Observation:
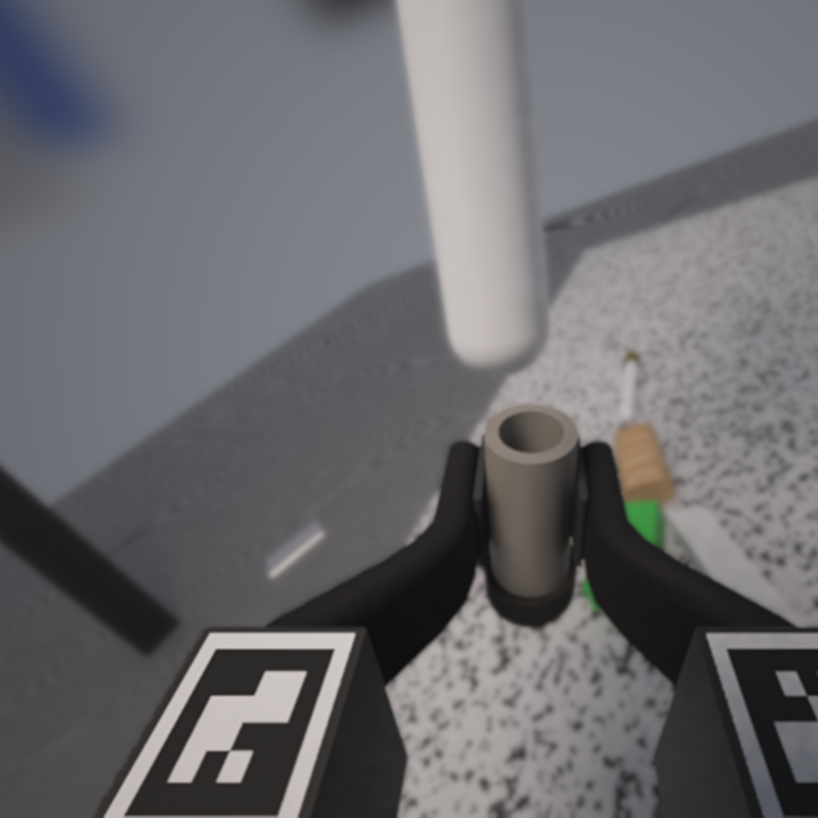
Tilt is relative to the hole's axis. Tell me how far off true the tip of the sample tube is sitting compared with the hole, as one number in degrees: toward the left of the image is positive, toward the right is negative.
-5°
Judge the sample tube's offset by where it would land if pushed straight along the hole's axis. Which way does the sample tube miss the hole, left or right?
left
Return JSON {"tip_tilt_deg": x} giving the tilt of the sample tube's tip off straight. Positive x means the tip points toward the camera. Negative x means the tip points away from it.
{"tip_tilt_deg": 8}
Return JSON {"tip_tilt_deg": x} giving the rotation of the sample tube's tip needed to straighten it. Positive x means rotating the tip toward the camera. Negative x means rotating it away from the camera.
{"tip_tilt_deg": -8}
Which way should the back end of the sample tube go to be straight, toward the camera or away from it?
Toward the camera, by 8°.
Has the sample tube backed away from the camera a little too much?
No
